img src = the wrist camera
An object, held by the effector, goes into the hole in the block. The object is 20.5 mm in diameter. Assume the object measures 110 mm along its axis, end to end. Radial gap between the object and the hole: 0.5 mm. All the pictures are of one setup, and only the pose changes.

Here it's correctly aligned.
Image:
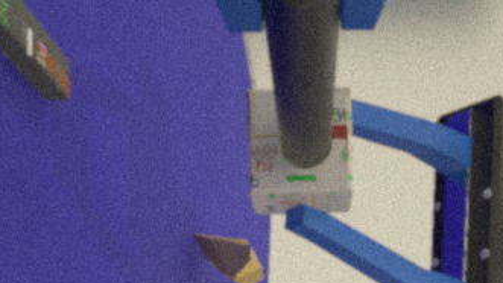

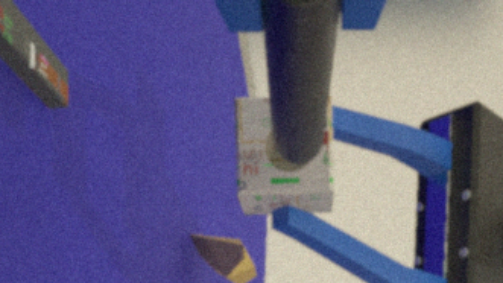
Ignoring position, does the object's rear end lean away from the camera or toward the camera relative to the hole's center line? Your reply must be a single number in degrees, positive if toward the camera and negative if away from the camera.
0

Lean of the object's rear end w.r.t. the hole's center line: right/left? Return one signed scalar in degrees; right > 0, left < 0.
2
